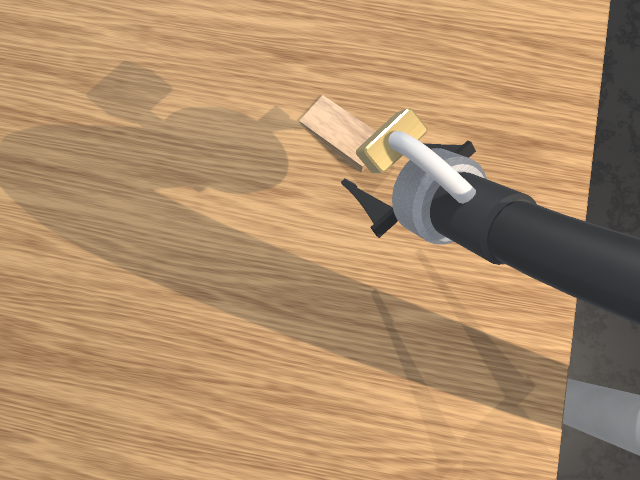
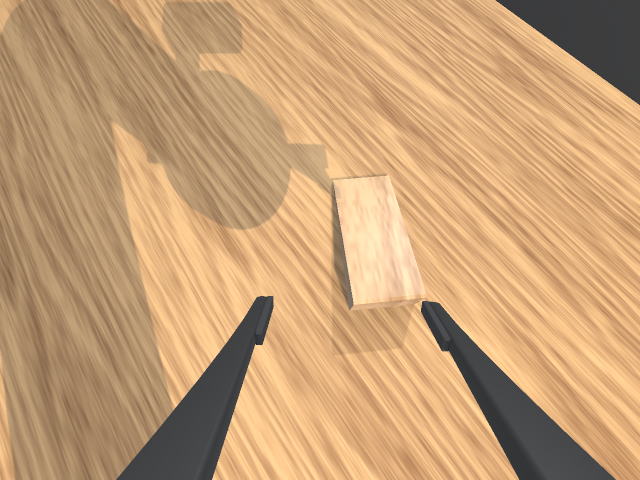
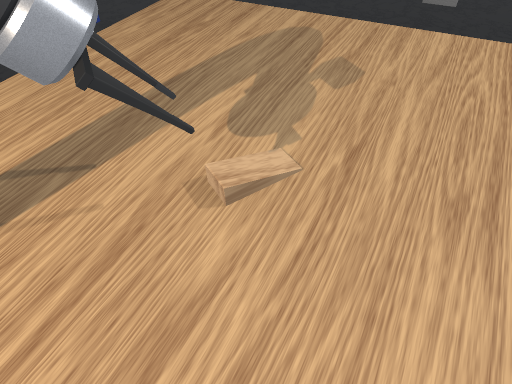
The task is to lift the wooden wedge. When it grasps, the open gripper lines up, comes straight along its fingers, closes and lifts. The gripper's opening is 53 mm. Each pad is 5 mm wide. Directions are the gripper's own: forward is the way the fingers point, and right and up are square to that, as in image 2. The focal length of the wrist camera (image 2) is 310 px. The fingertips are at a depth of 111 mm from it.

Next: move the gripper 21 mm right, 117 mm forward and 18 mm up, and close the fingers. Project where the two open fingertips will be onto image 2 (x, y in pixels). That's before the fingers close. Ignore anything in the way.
[328, 193] and [405, 195]

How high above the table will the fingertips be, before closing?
4 mm

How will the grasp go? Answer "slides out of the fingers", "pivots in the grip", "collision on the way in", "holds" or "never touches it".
holds

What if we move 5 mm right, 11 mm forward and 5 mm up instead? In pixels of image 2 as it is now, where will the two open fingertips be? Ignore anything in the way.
[290, 275] and [426, 280]

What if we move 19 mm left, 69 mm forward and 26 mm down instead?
[260, 279] and [349, 281]

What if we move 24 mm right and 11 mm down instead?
[339, 329] and [482, 334]
